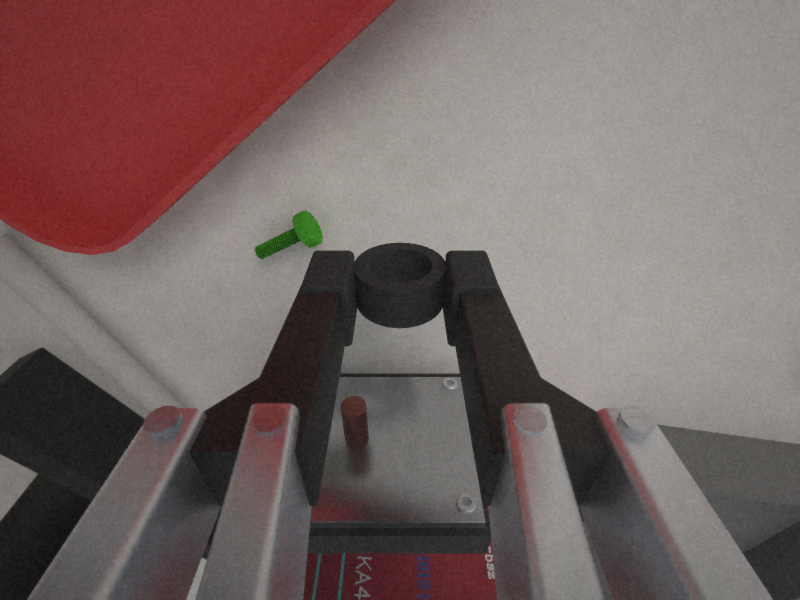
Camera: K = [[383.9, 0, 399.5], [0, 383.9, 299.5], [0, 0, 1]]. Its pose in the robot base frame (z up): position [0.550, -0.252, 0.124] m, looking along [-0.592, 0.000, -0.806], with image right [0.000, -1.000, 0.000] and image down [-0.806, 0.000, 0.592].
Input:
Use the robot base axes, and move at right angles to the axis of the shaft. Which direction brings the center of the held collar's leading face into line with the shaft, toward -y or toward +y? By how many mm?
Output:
+y, 16 mm

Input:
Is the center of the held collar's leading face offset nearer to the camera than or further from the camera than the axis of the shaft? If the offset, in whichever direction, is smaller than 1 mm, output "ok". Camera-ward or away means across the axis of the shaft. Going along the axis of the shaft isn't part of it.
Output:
Nearer

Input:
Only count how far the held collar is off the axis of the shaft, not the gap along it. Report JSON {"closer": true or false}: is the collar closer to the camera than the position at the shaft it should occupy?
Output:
{"closer": true}

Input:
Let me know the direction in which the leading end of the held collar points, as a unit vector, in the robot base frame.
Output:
[-1.00, 0.00, 0.00]

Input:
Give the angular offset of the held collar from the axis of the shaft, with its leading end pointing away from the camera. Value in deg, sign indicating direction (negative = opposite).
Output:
0

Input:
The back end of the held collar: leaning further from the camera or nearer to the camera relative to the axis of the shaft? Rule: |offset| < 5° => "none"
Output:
none

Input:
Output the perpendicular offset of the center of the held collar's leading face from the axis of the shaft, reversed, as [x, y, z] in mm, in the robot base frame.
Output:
[0.0, 16.3, -3.2]
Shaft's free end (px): (353, 406)
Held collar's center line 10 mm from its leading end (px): (399, 269)
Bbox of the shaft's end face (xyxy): [340, 396, 366, 416]
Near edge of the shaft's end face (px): (353, 416)
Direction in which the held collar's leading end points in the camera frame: [0.00, 0.81, 0.59]
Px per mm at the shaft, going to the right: 2.9
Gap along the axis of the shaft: 48 mm
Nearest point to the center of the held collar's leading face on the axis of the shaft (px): (340, 294)
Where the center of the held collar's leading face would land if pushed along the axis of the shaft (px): (400, 413)
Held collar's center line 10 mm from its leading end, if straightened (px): (400, 269)
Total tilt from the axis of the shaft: 0°
